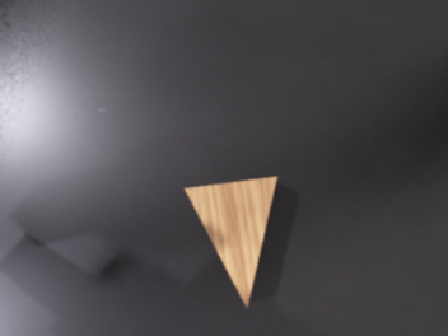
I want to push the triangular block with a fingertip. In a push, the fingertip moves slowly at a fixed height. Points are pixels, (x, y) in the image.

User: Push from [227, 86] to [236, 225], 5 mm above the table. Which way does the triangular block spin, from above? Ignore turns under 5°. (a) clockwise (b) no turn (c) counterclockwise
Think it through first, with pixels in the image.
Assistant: In the image, it goes mostly down.
The center of mass is at [237, 225].
The push's line passes through the center of mass.
Pushing down, through the center of mass, slides it with almost no turn.
Answer: b
